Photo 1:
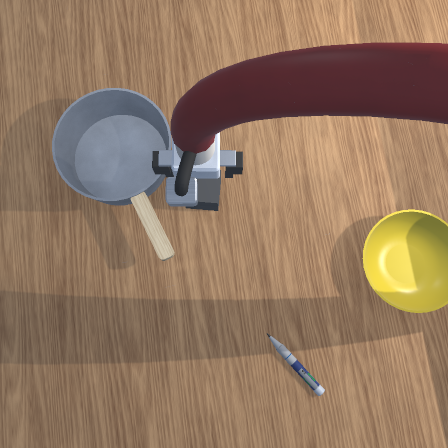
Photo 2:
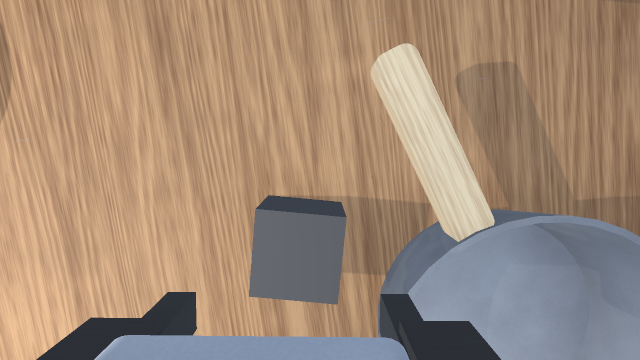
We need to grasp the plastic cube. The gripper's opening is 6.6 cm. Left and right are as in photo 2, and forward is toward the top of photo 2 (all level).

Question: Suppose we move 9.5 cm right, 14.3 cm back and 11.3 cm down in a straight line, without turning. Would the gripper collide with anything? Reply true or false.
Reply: true
